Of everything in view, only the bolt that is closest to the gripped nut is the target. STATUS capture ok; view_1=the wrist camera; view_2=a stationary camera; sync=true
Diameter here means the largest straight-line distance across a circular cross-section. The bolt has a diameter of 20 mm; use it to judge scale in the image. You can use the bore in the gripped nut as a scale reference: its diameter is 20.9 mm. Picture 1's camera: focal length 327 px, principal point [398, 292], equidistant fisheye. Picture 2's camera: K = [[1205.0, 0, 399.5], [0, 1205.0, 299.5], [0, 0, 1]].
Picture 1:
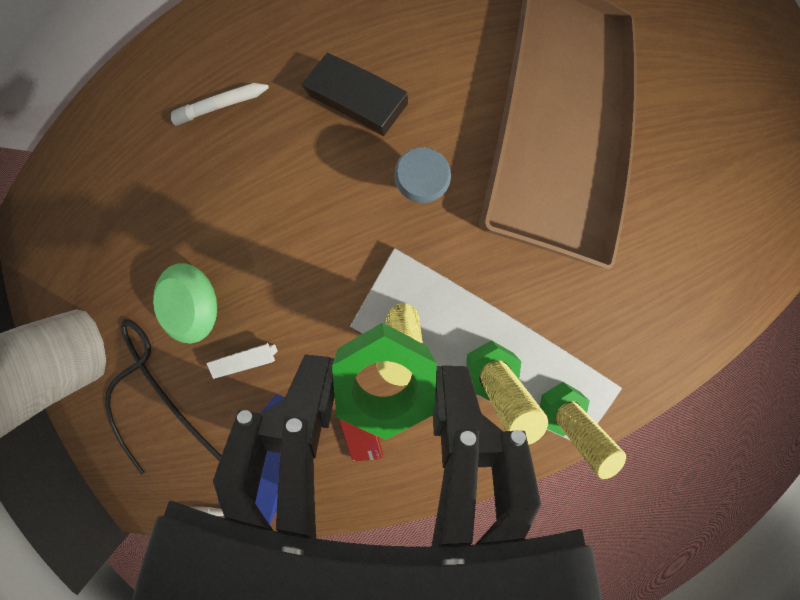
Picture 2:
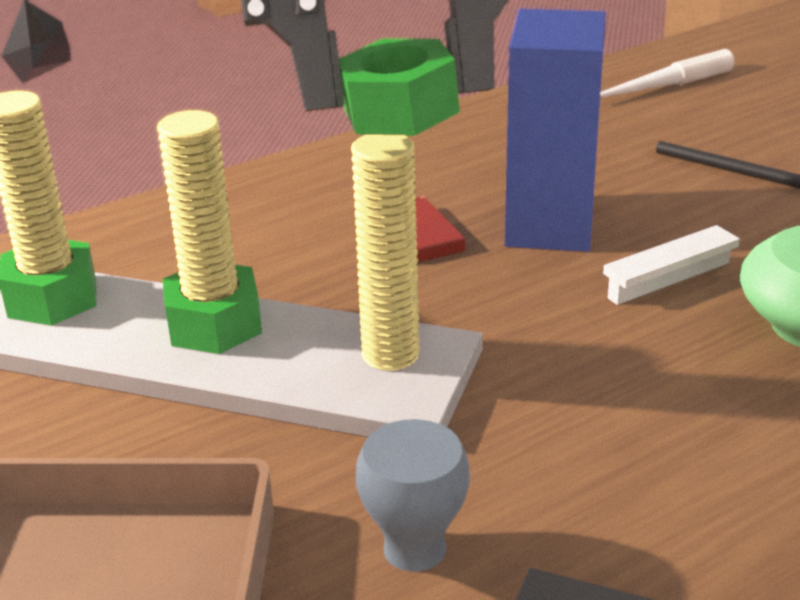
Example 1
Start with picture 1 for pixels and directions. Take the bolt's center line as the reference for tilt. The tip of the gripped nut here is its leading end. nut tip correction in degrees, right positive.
6
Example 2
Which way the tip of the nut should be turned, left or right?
It should be turned to the right.
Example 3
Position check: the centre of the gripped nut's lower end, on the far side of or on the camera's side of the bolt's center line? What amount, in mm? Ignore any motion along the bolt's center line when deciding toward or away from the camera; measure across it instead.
Camera's side, 0.6 mm
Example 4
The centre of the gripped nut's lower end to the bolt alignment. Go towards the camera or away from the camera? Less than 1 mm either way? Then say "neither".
neither
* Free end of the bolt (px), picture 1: [400, 364]
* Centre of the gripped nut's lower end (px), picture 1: [383, 371]
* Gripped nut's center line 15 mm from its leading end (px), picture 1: [384, 389]
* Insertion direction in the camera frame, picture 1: [0.03, -0.15, 0.99]
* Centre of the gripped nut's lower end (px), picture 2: [401, 112]
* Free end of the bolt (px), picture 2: [382, 144]
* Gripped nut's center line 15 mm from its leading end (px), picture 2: [395, 65]
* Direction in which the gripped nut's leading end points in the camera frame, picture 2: [0.13, 0.83, 0.54]
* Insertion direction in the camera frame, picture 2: [0.03, 0.84, 0.54]
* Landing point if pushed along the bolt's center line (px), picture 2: [402, 144]
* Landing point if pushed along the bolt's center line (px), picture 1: [385, 360]
